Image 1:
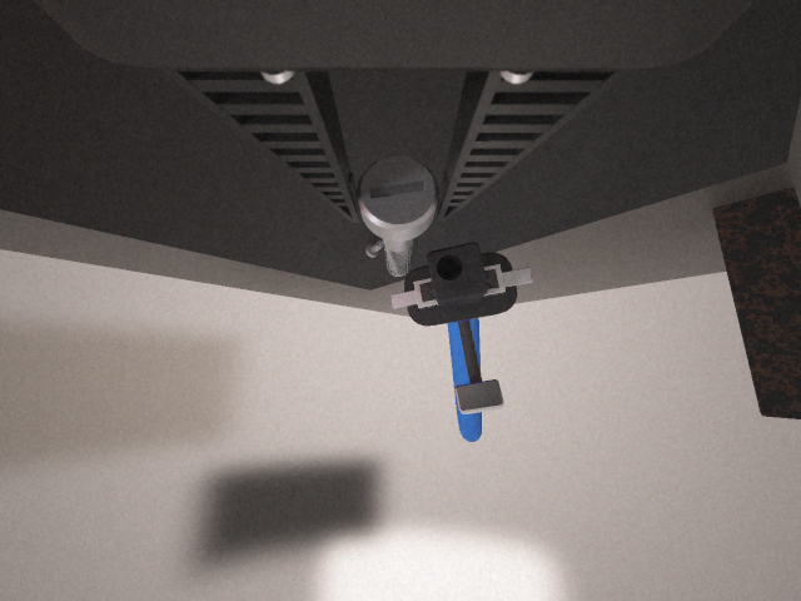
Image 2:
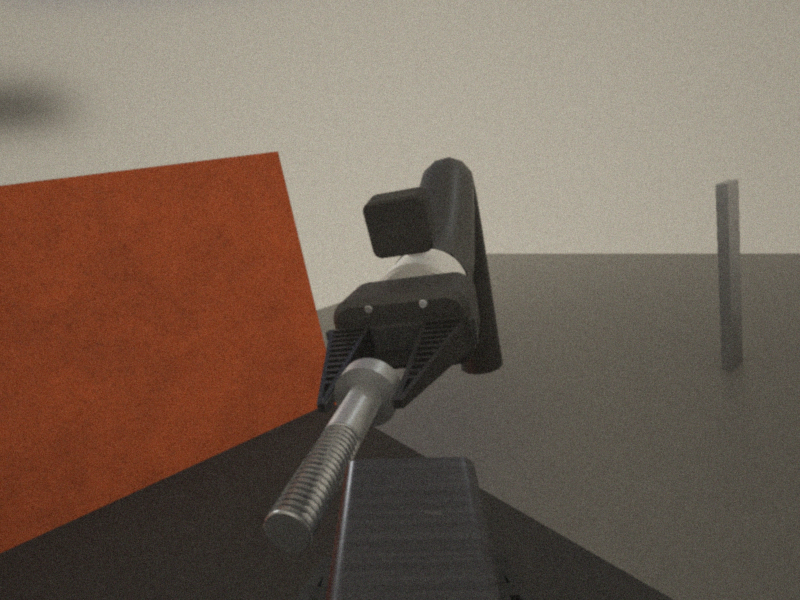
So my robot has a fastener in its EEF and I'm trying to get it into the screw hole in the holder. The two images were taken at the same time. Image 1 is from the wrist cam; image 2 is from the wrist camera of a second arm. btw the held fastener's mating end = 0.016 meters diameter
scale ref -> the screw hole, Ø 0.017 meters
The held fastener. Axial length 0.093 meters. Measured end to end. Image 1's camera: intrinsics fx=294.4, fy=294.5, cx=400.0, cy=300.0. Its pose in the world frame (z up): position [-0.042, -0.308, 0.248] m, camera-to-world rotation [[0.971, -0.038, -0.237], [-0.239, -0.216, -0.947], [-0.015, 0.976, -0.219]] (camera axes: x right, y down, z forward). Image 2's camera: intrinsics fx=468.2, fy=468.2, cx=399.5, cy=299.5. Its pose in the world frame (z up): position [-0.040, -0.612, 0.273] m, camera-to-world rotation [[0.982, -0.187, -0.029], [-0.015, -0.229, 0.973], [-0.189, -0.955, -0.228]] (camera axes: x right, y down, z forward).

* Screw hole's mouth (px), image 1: [449, 267]
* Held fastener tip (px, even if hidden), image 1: [398, 265]
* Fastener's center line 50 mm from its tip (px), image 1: [398, 236]
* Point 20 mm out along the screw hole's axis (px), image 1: [448, 261]
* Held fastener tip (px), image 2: [286, 533]
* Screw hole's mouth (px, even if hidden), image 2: [396, 515]
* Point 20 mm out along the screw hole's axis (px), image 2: [397, 466]
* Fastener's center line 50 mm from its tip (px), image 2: [342, 437]
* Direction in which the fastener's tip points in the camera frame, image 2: [-0.22, 0.30, -0.93]
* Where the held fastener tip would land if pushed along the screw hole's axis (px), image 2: [285, 538]
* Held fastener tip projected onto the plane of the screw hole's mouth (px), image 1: [398, 266]

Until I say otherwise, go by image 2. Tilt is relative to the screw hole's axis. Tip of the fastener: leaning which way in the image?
Left

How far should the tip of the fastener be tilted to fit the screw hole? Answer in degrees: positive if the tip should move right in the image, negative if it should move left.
+13°

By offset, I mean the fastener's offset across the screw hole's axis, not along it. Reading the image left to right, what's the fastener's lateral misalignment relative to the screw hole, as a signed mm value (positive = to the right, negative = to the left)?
-31.2 mm

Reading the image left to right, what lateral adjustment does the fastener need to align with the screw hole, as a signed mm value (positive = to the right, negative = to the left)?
+31.2 mm

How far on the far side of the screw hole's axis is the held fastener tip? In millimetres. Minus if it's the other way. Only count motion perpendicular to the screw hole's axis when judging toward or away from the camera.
13.9

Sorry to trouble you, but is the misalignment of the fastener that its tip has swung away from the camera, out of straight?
No

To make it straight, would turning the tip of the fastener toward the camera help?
No

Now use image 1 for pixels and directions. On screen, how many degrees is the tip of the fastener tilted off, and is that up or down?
6°, down

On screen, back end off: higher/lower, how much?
Higher, 6°

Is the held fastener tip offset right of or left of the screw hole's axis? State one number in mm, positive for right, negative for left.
-34.1
